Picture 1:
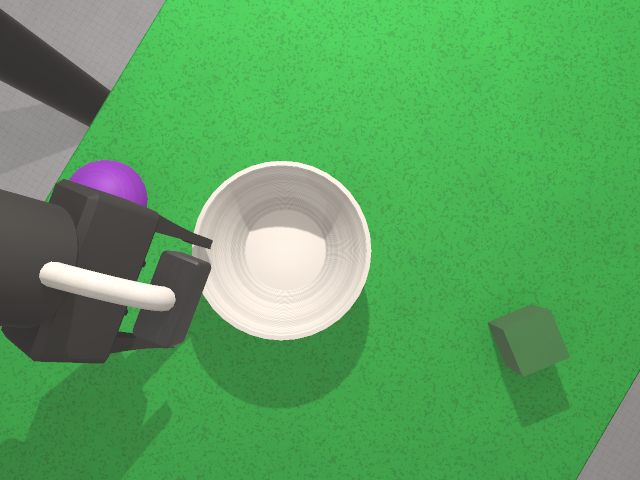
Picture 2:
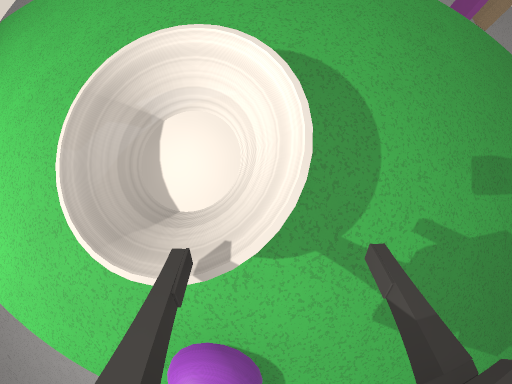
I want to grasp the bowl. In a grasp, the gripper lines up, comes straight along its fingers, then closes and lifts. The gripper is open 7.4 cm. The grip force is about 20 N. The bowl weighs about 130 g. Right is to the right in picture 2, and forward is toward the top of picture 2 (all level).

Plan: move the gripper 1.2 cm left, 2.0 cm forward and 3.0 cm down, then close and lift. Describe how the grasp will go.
It swings in the fingers, since they grip too far from its center of mass.

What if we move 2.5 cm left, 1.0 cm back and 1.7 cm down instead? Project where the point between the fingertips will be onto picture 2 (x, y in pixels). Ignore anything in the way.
(225, 271)

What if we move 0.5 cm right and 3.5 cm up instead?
(314, 274)

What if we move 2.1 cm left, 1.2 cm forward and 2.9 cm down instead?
(236, 224)
